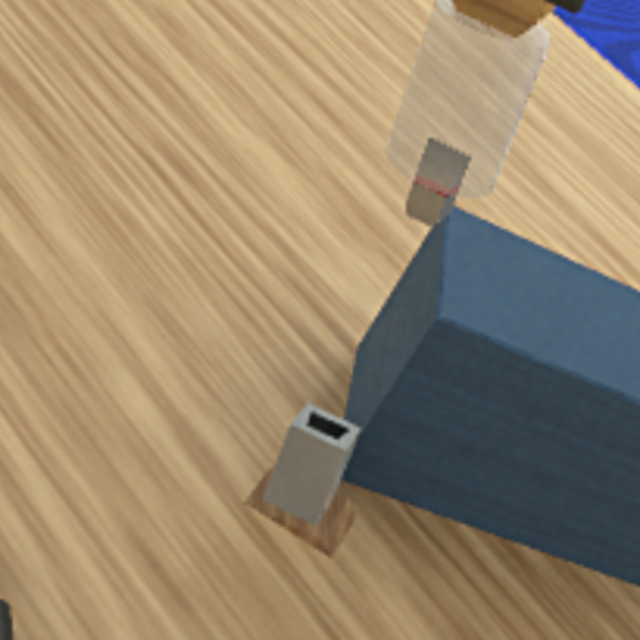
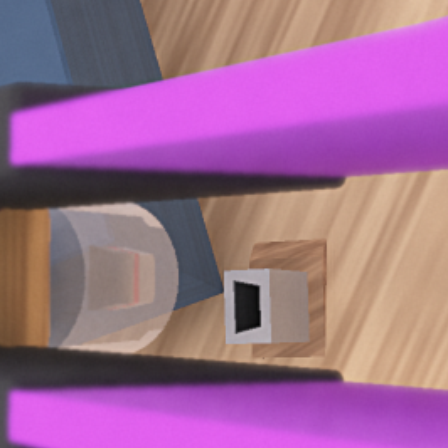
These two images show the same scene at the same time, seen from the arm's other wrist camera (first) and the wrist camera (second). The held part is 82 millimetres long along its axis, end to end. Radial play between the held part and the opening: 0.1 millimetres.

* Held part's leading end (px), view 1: (421, 218)
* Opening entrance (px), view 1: (326, 426)
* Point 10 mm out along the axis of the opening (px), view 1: (344, 382)
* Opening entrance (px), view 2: (247, 306)
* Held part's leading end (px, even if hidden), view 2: (145, 278)
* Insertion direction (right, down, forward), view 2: [0.55, 0.01, 0.84]
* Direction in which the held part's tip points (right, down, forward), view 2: [0.52, -0.02, 0.85]
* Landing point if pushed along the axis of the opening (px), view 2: (277, 286)
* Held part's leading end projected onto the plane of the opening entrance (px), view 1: (329, 448)

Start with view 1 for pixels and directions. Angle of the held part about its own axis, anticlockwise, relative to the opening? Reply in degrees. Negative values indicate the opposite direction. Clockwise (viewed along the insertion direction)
-3

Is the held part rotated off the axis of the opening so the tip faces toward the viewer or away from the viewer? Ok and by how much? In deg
Away, 1 deg

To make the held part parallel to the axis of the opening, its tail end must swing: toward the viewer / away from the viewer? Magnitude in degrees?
Away, 1 deg

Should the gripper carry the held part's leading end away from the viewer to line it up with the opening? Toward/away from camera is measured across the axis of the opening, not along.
Yes

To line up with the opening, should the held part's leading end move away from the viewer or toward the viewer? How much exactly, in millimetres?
Away, 4.9 mm

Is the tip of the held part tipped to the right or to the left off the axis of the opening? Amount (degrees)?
Right, 2 deg

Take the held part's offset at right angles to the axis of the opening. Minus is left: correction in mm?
-1.9 mm
